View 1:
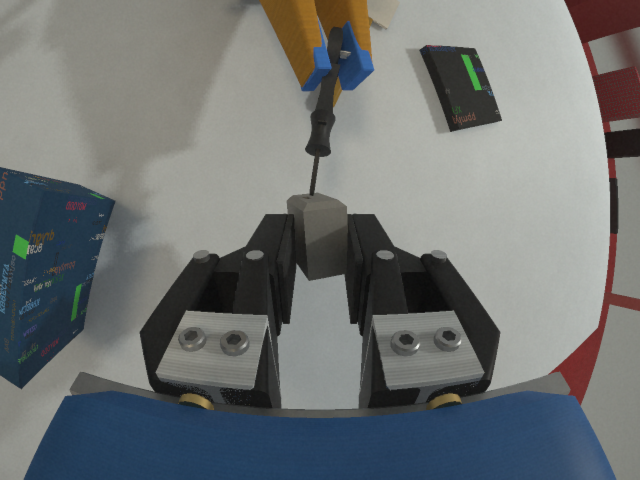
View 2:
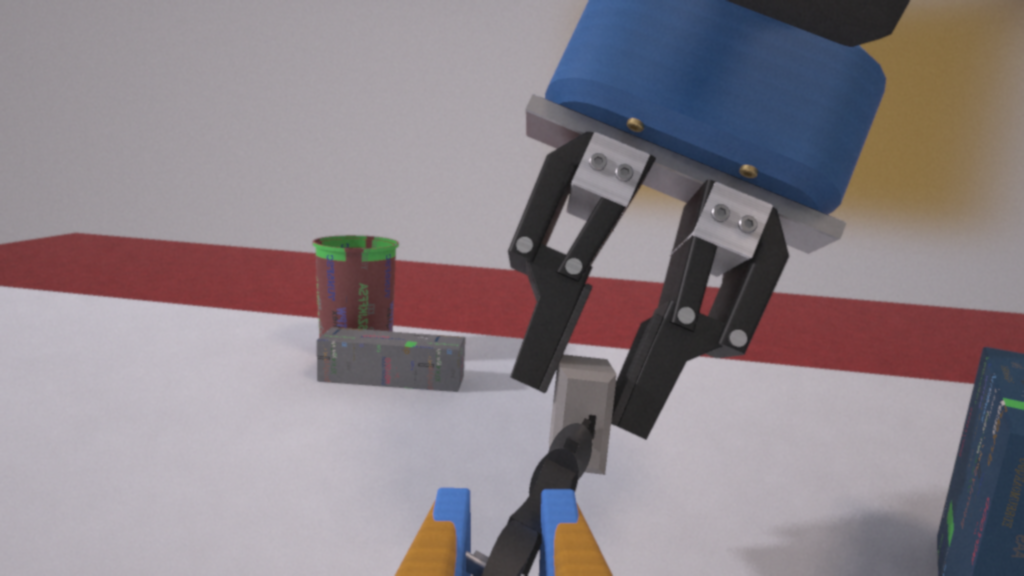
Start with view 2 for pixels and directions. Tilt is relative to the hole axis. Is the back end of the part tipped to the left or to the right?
left
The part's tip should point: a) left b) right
a
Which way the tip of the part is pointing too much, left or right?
It points too much to the right.
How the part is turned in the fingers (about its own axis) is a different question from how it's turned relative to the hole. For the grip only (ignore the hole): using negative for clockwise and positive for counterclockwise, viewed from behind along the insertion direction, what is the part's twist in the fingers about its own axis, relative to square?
-18.6°
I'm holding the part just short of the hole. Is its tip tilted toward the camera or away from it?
Toward the camera.
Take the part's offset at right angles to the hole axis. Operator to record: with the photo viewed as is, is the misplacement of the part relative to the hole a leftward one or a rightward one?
Leftward
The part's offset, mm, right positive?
-2 mm
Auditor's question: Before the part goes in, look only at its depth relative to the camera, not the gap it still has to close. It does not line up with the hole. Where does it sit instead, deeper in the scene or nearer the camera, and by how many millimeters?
Nearer the camera, 1 mm
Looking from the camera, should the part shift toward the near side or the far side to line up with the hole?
Far side
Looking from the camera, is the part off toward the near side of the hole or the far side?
Near side
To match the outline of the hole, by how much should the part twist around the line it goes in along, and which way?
Anticlockwise, 15.6°.
